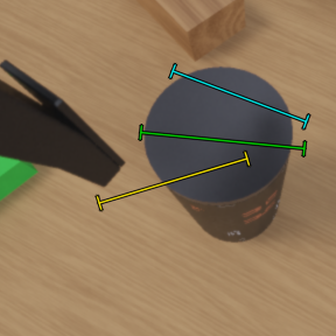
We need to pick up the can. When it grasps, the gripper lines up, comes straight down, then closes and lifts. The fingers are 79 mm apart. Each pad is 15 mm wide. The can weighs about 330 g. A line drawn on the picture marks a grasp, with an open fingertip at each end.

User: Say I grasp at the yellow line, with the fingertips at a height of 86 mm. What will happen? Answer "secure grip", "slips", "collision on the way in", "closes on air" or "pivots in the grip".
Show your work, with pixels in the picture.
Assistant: Open fingertips: (99, 203) and (247, 158)
Way in: a finger hits the can at (250, 144).
Answer: collision on the way in
